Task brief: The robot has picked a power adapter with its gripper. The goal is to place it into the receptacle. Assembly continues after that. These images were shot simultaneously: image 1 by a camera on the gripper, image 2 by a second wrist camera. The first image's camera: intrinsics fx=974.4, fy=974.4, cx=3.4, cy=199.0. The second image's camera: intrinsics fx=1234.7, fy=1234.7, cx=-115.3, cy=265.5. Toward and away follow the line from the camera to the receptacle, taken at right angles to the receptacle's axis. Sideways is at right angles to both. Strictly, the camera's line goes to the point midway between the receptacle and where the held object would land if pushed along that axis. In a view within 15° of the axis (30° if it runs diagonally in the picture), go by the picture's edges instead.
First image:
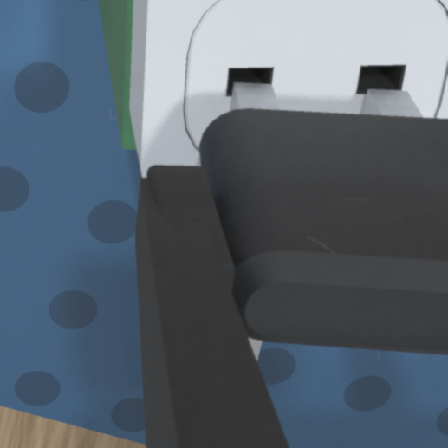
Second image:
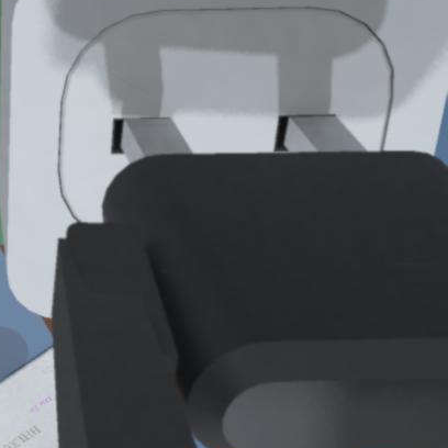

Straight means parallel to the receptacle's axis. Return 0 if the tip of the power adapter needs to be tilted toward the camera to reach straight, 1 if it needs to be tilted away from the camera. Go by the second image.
1
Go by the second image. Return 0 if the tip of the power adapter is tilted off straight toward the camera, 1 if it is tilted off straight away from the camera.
0
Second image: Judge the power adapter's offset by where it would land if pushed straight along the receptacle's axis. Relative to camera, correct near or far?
Far
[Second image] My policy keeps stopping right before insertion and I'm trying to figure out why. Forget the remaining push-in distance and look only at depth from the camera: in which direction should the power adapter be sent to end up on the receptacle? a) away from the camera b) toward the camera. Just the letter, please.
a
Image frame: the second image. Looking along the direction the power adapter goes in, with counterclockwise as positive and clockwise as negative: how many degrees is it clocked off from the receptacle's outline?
-2°
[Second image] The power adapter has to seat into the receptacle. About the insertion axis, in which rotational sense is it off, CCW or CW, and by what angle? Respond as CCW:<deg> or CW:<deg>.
CW:2
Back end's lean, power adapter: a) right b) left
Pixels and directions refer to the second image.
a
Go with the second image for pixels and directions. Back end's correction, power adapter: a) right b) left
b
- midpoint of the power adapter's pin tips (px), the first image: [317, 96]
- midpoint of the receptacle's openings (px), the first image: [315, 80]
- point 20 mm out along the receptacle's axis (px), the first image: [347, 133]
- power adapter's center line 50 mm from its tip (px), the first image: [385, 260]
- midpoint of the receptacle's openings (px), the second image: [222, 134]
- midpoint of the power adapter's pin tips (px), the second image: [227, 130]
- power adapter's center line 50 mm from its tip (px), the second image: [373, 339]
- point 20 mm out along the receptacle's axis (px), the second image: [256, 202]
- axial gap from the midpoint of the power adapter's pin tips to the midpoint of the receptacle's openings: 2.5 mm
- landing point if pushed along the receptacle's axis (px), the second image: [223, 122]
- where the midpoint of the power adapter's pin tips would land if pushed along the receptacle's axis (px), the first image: [313, 90]
